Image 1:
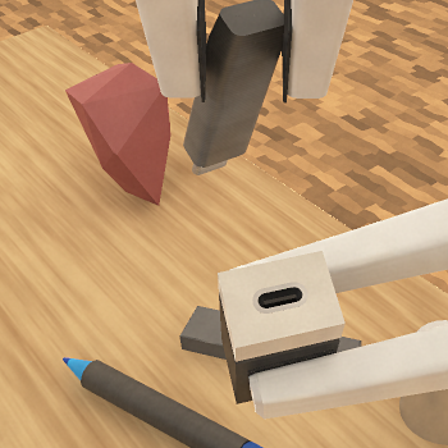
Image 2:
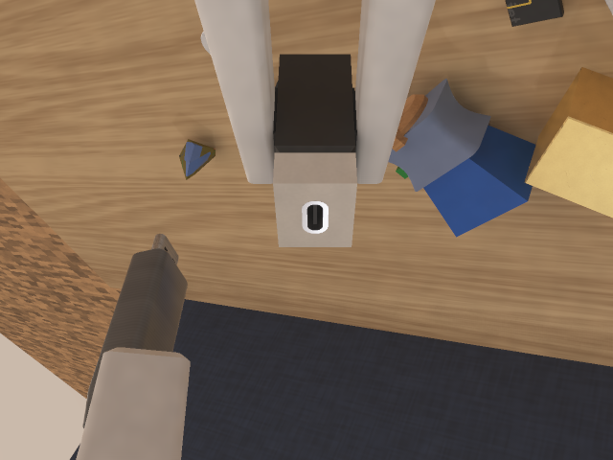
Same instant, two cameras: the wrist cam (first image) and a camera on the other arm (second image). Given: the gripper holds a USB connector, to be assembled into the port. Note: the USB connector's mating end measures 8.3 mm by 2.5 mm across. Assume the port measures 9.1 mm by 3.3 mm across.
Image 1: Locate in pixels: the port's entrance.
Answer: (280, 297)
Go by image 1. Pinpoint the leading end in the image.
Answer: (209, 166)
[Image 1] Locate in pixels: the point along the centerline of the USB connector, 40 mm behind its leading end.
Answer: (247, 36)
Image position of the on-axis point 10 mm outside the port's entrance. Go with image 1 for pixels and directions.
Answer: (282, 276)
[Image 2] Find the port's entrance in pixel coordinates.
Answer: (315, 217)
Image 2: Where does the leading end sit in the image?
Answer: (167, 246)
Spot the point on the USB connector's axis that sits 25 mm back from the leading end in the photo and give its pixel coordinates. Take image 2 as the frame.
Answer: (141, 339)
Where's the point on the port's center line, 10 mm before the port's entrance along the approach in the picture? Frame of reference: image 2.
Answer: (315, 258)
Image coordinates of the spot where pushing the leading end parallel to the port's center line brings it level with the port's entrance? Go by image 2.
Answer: (168, 238)
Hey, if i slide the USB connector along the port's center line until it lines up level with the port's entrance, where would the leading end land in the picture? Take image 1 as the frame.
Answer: (209, 172)
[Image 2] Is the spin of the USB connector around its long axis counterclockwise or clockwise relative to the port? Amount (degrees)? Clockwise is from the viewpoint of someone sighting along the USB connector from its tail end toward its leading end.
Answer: Counterclockwise, 16.6°
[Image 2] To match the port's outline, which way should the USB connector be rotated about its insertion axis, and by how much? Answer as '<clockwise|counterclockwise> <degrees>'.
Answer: clockwise 16.6
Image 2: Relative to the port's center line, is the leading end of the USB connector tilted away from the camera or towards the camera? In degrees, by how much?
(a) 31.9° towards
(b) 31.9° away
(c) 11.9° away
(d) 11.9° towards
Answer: c
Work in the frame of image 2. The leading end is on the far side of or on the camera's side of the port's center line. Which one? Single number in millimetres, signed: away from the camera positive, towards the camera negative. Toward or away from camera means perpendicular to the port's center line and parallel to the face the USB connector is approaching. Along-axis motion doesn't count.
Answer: 12
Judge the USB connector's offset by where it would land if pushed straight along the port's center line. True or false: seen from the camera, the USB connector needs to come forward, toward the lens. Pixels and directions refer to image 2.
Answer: True
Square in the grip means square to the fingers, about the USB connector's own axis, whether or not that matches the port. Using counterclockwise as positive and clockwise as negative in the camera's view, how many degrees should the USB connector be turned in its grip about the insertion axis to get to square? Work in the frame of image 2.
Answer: -30.3°
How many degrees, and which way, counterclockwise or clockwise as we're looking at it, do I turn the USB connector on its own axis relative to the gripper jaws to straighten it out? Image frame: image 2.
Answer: 30.3 degrees clockwise
